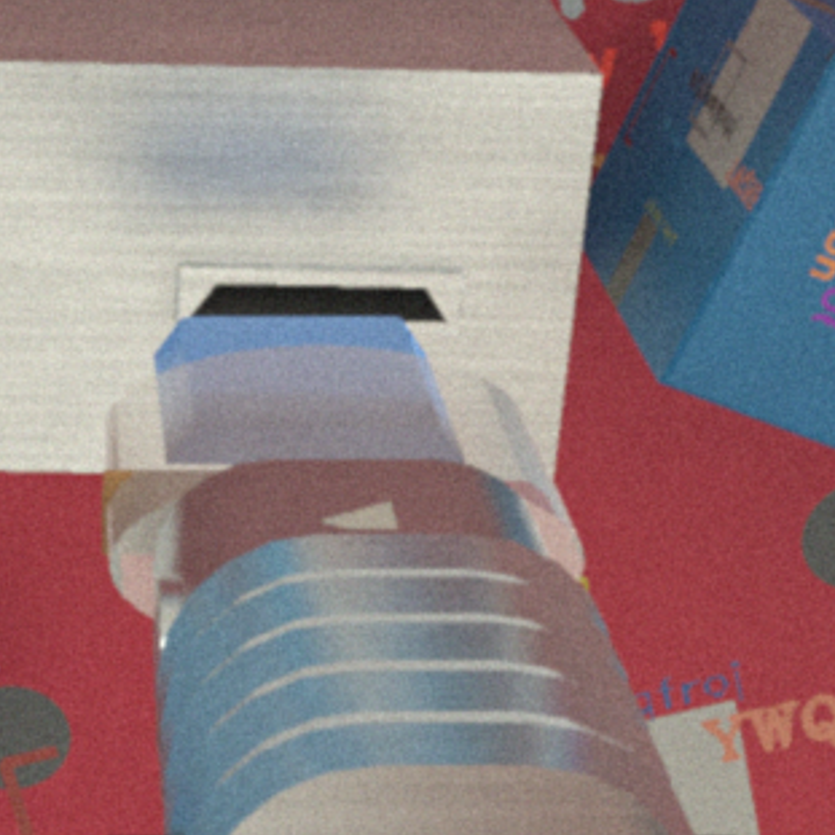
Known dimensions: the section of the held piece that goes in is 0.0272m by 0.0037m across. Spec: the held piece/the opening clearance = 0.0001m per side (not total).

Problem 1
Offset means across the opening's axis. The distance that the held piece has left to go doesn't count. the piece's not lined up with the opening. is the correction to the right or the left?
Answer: to the right

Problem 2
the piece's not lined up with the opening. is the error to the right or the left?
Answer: to the left

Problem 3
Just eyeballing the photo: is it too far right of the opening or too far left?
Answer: It's too far left.

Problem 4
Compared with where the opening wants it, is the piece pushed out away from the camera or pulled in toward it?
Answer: Pulled in

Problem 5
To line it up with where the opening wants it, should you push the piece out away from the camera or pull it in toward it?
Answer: Push out

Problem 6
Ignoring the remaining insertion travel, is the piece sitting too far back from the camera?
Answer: No.
